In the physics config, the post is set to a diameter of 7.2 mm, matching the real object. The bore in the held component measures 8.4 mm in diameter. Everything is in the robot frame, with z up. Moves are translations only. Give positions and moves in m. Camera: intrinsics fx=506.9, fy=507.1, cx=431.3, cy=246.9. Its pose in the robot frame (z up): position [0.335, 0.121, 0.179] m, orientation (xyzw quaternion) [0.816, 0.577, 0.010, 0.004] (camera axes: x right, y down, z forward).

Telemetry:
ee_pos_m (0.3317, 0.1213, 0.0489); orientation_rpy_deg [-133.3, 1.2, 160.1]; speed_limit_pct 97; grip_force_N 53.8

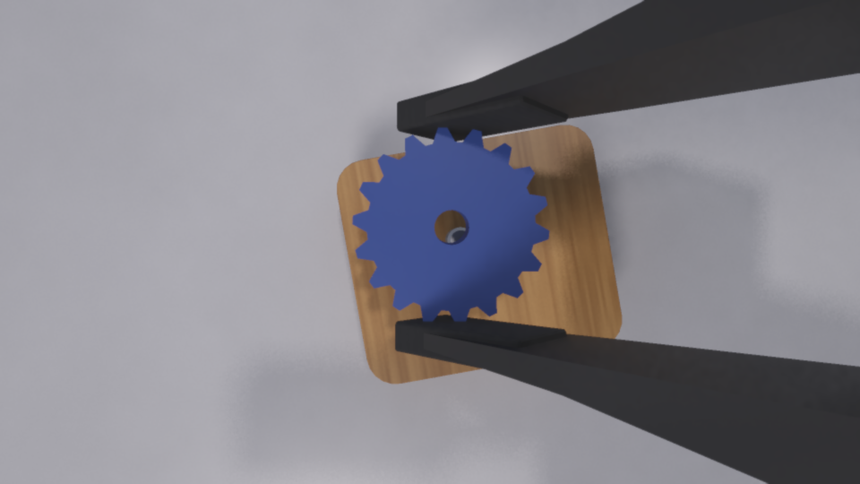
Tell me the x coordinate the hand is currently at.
0.3317 m
